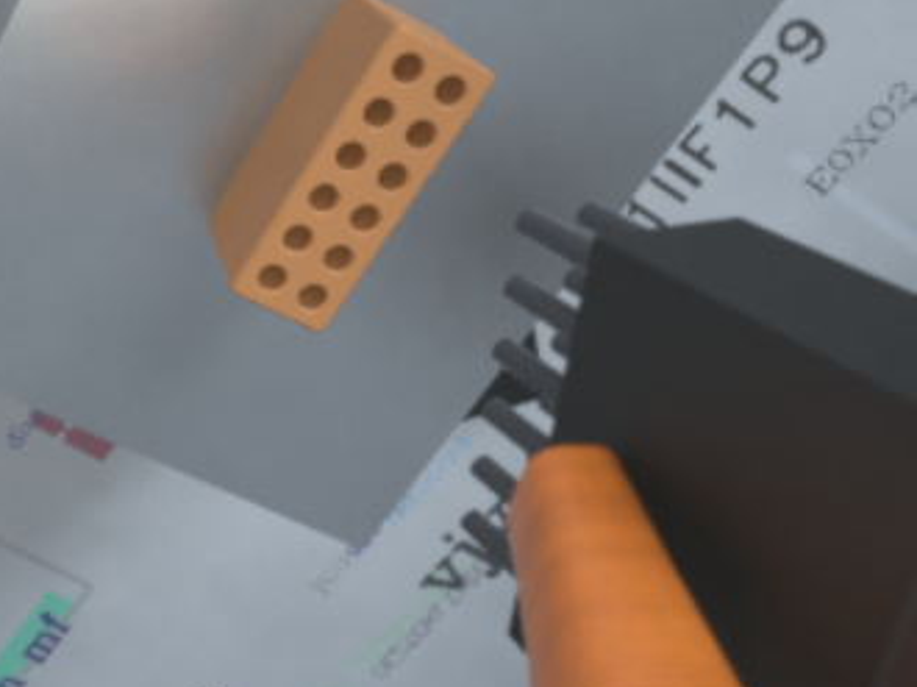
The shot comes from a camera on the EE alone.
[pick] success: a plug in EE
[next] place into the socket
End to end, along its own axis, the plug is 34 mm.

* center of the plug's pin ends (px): (526, 375)
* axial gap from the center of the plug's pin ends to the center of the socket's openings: 37.1 mm
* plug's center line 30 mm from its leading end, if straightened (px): (739, 651)
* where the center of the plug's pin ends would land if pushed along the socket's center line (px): (391, 200)
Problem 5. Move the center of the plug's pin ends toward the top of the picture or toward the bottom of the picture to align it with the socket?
up
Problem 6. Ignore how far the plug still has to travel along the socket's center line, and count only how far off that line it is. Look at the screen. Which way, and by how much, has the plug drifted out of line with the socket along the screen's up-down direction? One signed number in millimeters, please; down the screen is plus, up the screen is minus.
+1.3 mm
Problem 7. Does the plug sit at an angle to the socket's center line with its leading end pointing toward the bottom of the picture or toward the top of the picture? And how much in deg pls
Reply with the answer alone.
down, 0.3 degrees
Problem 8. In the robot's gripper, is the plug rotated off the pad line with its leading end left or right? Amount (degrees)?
left, 16.4 degrees
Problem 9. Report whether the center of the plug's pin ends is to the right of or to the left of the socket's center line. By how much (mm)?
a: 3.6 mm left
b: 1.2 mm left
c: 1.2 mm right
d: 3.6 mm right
d
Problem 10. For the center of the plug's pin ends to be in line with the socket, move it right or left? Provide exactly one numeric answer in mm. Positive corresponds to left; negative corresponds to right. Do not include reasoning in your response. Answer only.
3.6
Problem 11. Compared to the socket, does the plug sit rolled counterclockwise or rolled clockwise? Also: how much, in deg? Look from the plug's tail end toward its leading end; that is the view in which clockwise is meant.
counterclockwise, 26.6 degrees
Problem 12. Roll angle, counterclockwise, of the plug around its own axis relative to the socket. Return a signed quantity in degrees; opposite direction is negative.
26.6
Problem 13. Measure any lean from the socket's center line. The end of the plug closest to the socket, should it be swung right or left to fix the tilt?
It should be swung right.
